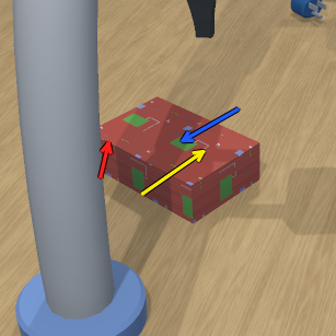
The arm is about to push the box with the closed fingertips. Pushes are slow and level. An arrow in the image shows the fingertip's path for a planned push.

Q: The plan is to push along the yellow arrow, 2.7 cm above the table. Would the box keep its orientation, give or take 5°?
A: No
